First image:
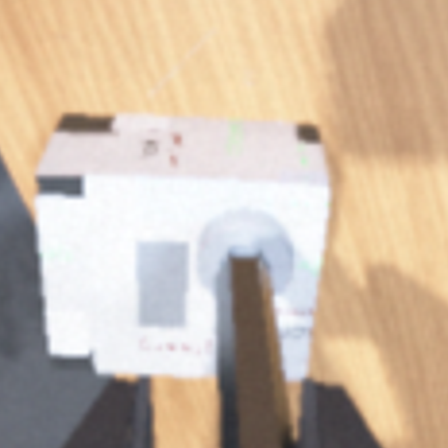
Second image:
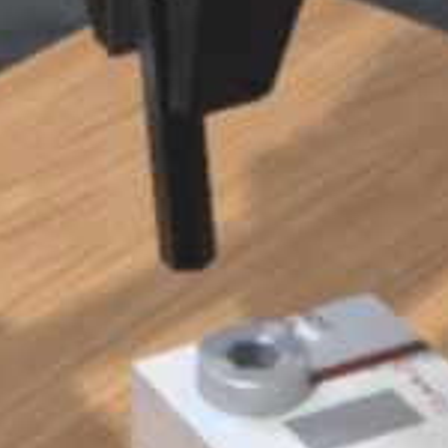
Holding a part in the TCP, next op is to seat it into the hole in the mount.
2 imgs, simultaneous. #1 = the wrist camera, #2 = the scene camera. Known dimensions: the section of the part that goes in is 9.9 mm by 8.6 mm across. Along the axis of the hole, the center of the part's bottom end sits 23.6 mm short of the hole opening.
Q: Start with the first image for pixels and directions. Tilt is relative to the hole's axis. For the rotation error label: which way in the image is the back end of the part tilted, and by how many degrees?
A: Right, 3°
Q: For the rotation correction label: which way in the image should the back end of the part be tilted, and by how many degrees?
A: Left, 3°
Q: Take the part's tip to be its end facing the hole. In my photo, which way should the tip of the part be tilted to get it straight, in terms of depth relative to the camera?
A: Toward the camera
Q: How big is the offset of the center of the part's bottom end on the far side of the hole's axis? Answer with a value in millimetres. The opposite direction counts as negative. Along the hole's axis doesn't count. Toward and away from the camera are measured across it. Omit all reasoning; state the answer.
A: -14.0
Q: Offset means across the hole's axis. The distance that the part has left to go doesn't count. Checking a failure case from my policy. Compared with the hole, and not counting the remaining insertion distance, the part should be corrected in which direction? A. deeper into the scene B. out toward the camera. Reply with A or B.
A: A
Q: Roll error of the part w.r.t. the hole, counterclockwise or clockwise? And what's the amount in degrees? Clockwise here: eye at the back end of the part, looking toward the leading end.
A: Counterclockwise, 2°
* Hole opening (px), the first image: (244, 267)
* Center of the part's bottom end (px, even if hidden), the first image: (242, 276)
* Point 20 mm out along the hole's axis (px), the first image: (244, 328)
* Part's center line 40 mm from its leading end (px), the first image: (255, 427)
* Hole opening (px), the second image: (253, 353)
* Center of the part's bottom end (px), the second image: (188, 261)
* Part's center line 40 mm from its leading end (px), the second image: (169, 55)
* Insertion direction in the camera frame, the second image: [0.03, 0.92, 0.40]
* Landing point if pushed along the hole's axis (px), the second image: (187, 376)
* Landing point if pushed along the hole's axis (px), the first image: (243, 206)
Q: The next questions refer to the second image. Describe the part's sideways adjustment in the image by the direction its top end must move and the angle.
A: Right, 5°
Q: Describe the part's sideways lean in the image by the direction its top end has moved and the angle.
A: Left, 5°
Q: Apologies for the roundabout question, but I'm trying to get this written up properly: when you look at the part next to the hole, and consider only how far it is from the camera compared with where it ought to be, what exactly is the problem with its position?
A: It's too close to the camera
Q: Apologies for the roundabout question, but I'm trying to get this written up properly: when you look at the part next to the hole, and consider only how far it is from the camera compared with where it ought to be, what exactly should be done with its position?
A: Move it farther from the camera
